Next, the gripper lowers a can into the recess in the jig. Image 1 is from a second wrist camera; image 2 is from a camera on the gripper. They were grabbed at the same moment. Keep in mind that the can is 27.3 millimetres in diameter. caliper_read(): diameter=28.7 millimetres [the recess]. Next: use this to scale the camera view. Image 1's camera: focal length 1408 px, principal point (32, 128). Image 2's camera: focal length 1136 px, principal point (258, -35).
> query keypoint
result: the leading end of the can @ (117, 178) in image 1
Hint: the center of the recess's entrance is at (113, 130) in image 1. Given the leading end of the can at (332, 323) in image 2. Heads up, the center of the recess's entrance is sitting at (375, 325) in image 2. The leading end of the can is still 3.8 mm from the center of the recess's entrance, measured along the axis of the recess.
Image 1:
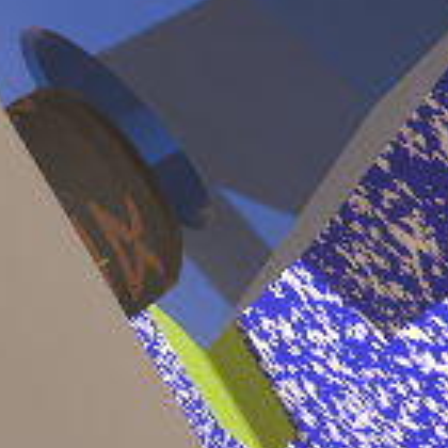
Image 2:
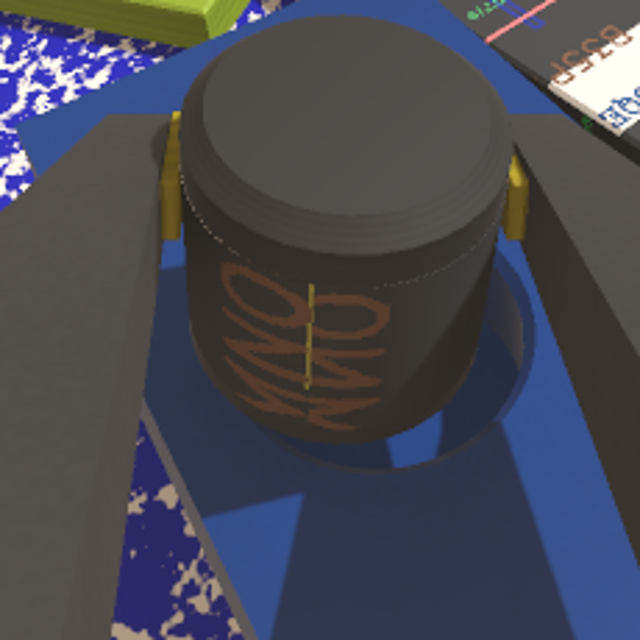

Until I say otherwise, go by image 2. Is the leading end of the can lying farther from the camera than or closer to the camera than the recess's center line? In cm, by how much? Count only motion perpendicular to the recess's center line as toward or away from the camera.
closer, 0.18 cm
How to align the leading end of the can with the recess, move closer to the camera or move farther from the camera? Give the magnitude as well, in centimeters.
farther, 0.18 cm
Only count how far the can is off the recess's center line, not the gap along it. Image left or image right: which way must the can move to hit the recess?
Image right
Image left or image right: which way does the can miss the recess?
Image left
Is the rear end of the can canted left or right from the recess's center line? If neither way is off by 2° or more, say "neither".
right
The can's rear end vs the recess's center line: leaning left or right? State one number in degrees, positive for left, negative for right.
-8.8
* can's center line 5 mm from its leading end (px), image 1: (82, 202)
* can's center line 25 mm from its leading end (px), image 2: (344, 136)
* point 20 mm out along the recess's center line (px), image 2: (353, 186)
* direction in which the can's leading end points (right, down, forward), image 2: [0.00, 0.81, 0.59]
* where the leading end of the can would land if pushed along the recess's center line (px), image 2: (337, 347)
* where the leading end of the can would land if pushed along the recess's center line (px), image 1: (141, 155)
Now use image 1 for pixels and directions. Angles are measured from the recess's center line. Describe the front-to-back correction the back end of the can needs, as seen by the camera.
Leaning away from the camera
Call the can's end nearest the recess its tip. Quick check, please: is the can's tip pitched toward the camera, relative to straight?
No
